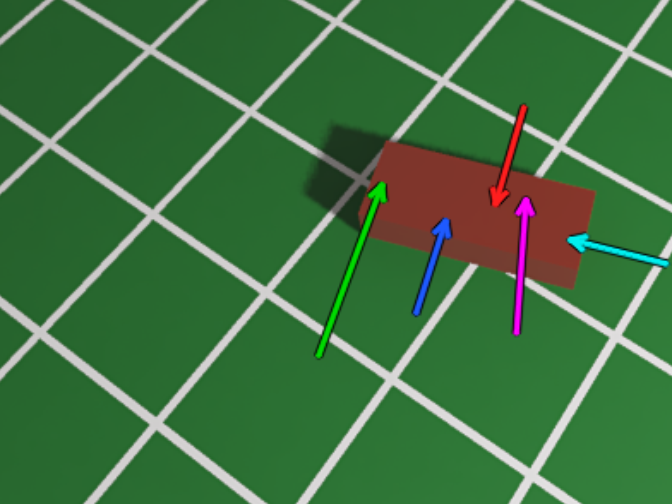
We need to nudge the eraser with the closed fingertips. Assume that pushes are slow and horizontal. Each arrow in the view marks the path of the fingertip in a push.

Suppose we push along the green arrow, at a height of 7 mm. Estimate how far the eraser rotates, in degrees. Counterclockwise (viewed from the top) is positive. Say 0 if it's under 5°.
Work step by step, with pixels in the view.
The push goes from (318, 355) to (381, 185).
In the view, it goes mostly up.
The center of mass is at (477, 213).
The push's line passes left of the center of mass.
Pushing up, left of the center of mass, turns it clockwise.
Answer: -35
